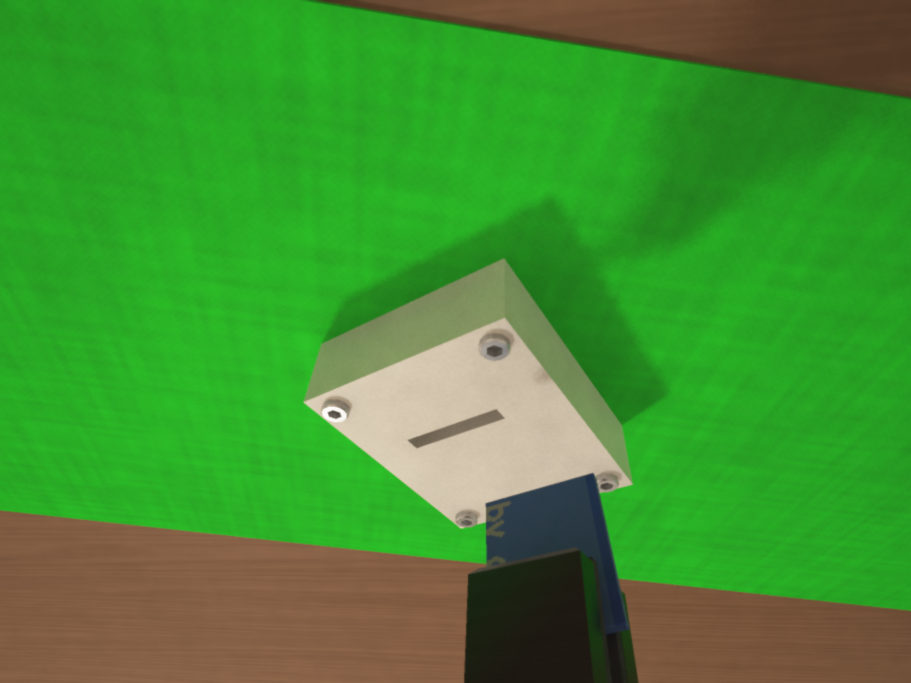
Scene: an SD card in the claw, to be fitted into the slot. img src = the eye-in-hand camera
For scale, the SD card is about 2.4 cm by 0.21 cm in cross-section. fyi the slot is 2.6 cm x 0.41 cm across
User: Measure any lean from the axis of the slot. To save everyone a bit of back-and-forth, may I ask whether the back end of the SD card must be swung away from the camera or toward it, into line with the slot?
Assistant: Away
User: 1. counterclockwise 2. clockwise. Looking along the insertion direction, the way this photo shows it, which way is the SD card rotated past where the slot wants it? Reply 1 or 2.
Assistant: 2
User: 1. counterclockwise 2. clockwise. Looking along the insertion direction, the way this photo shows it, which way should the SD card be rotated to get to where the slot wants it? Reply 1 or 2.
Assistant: 1
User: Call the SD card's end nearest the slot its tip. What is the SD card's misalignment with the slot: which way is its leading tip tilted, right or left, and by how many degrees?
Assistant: Left, 2 degrees
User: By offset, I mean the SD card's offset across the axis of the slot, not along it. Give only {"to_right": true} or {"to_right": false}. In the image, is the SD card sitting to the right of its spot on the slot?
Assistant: {"to_right": true}
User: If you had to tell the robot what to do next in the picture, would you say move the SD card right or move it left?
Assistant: I'd say move it left.
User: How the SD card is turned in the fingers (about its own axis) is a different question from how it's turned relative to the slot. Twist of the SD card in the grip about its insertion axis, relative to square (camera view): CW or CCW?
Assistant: CW
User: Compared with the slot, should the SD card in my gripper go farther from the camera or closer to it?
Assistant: It should go farther from the camera.
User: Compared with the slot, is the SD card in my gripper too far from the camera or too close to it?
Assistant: It's too close to the camera.
